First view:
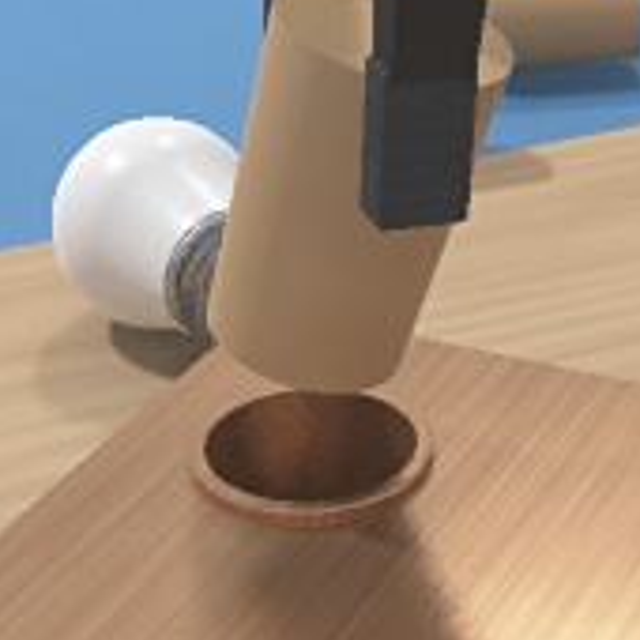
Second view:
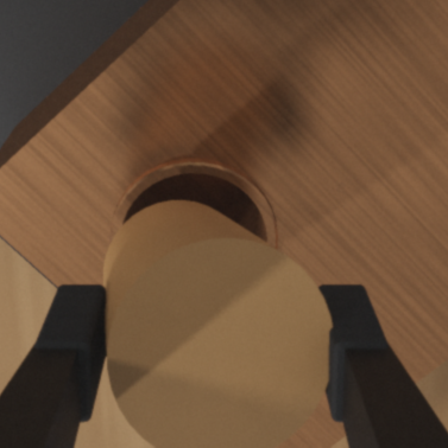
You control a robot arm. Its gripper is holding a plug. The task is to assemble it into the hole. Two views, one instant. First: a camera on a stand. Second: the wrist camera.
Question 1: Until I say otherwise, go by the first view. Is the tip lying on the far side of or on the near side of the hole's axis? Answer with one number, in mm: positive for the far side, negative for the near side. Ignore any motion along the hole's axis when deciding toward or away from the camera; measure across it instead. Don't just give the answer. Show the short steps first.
The first view: tip at [305, 332], hole at [310, 442]
The second view: tip at [177, 273], hole at [193, 241]
Let g be the gap along the axis, d the offset away from the first view's camera, and s the offset to the right in the first view
s ≈ 0.2 mm
In the first view it looks 13.6 mm out along the axis: 0.85 g + 0.52 d = 13.6
In the second view it looks -2.6 mm across the axis (right is positive): -0.97 d + 0.24 s = -2.6
Solving: g = 14.3 mm, d = 2.7 mm
Answer: 2.7
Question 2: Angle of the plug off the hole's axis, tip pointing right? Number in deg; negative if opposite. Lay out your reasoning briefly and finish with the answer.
Tip at [305, 332]
20 mm back along its center line: [344, 196]
If it were straight, that would be at [296, 185]
The difference has a component of 47.6 px right
At about 8.36 px/mm, that's 47.6 / 8.36 = 5.7 mm
Its tail end leans asin(5.7 / 20) = 17° that way, so its tip points left
Answer: -17
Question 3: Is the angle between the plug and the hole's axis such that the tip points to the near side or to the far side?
Far side
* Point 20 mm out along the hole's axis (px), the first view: [301, 302]
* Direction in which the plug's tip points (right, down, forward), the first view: [-0.23, 0.84, 0.49]
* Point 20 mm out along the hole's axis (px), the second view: [191, 294]
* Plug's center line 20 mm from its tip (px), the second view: [195, 303]
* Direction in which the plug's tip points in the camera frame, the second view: [-0.17, -0.07, 0.98]
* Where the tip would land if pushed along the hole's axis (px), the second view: [180, 236]
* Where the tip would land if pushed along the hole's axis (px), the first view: [310, 431]
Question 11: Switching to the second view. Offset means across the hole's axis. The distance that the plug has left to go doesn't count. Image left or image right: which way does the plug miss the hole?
Image left
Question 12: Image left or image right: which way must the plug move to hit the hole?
Image right
